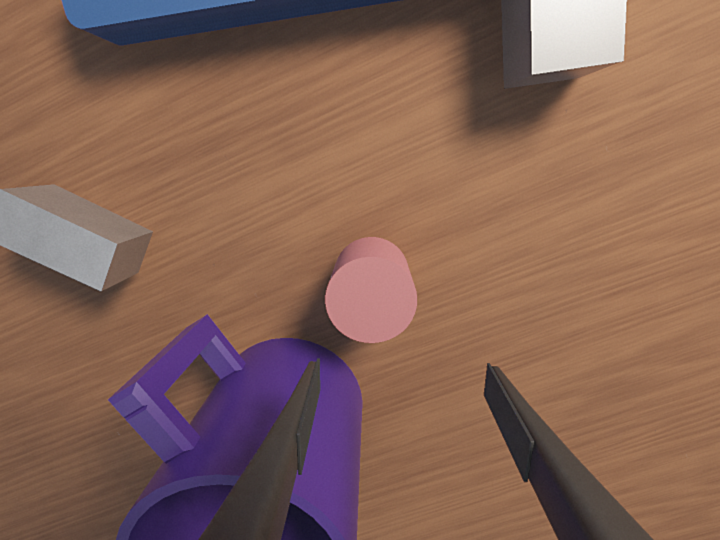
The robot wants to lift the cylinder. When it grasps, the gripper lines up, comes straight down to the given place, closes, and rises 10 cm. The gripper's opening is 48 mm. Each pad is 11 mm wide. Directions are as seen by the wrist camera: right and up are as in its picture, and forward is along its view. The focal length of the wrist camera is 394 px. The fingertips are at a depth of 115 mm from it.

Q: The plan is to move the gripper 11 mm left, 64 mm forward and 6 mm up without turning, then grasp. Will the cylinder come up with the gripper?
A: No.
